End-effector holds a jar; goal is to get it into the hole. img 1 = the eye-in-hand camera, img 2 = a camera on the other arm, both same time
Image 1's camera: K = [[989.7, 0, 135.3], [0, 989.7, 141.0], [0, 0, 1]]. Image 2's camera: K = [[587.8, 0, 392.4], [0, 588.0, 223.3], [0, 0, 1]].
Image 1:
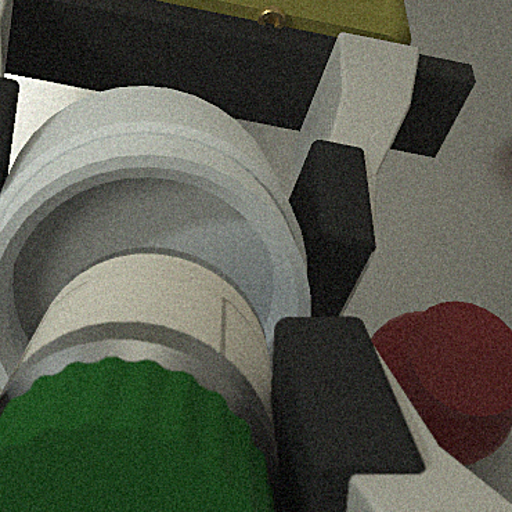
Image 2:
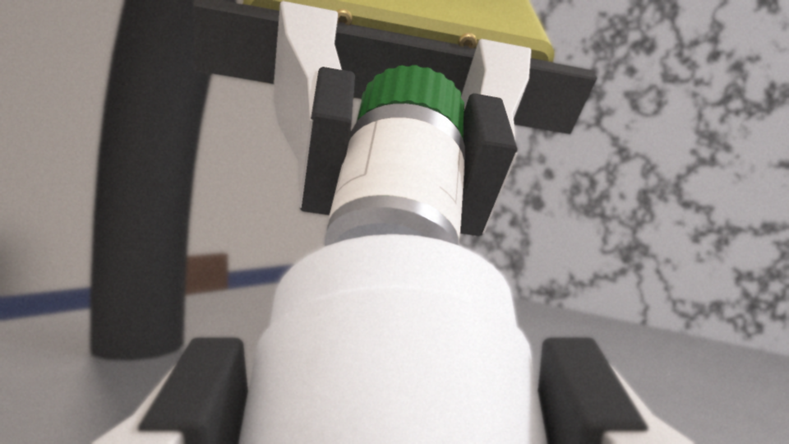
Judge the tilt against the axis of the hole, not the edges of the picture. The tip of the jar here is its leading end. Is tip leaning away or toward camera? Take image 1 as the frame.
away
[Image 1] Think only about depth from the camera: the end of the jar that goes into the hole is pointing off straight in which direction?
Away from the camera
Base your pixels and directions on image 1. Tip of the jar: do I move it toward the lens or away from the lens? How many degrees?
Toward the lens, 5°
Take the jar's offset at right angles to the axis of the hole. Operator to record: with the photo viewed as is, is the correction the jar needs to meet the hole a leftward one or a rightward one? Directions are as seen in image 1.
Leftward
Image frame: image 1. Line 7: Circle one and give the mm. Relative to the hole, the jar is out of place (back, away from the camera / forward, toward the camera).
Forward, toward the camera, 0.7 mm
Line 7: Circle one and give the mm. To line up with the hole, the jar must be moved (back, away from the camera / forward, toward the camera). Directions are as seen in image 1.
Back, away from the camera, 0.7 mm
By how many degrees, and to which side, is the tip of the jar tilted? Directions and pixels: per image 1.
6° to the right
